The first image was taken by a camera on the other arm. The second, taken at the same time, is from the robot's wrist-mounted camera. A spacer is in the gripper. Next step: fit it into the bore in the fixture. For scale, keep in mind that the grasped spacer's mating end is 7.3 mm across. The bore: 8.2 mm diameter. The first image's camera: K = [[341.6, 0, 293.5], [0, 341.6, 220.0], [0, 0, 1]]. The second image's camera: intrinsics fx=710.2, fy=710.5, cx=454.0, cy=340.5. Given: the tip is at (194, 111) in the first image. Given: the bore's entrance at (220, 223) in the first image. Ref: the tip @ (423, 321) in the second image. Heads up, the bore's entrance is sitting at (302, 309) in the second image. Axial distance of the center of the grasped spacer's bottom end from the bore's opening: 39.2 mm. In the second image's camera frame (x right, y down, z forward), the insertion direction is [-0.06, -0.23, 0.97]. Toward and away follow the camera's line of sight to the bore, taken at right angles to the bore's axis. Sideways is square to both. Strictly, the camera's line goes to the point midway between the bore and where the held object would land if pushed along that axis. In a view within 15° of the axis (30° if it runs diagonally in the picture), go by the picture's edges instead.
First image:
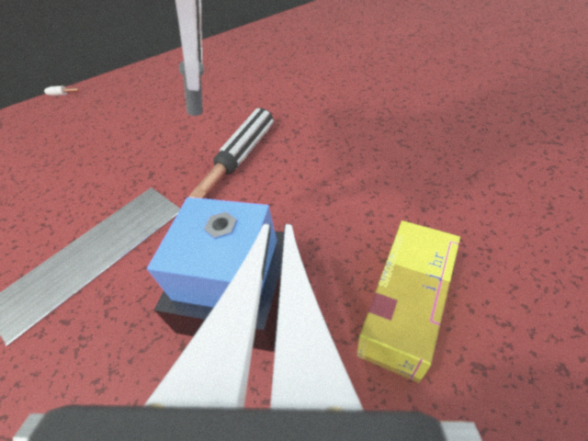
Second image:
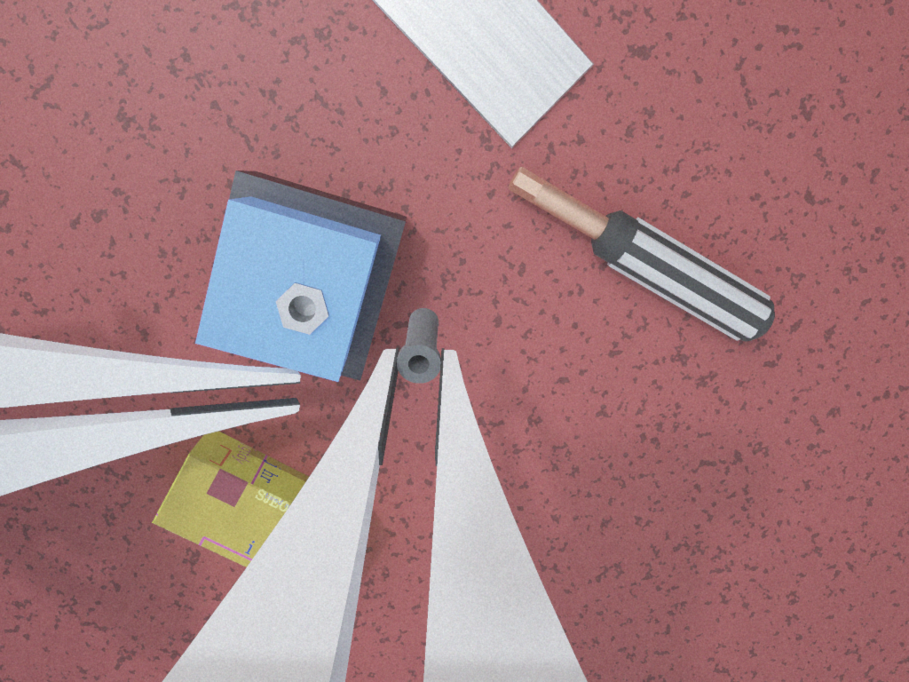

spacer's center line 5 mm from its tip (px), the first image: (194, 101)
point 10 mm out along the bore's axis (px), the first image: (214, 210)
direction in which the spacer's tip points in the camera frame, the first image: [-0.16, 0.60, 0.79]
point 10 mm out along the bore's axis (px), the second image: (296, 315)
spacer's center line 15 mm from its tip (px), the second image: (420, 350)
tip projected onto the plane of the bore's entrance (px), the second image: (422, 295)
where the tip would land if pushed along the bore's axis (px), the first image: (217, 174)

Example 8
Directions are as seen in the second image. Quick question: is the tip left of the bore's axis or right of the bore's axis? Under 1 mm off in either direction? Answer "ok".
right

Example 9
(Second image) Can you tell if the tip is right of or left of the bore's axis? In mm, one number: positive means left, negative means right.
-36

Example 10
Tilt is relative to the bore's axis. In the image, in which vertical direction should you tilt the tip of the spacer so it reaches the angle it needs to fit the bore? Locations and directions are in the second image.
Down

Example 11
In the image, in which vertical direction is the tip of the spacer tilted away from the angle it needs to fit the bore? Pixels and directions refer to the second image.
Up

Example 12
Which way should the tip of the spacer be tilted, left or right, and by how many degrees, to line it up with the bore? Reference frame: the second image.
Left, 4 degrees

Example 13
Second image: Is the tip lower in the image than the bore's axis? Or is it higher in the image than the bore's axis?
higher
